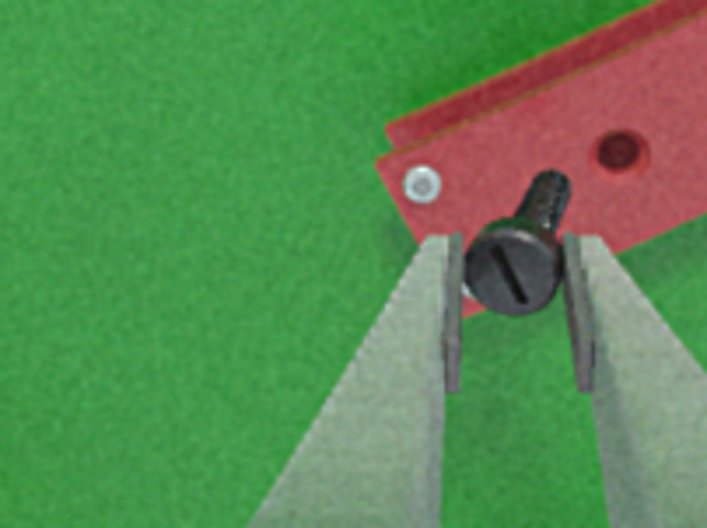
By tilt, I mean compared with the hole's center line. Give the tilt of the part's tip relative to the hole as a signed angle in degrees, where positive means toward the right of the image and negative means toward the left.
+13°
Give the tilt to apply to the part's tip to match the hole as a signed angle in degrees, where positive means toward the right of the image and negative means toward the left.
-13°
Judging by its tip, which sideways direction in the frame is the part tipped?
Right
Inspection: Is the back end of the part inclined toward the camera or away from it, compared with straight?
The back end is inclined 4° toward the camera.
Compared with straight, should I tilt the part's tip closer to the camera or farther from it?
Closer to the camera.
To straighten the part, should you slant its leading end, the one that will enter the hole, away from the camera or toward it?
toward
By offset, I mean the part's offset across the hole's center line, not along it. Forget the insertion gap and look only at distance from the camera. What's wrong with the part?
Too close to the camera.
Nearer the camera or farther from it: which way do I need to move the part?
Farther from it.
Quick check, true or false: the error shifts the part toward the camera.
True
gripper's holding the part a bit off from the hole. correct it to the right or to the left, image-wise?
to the right
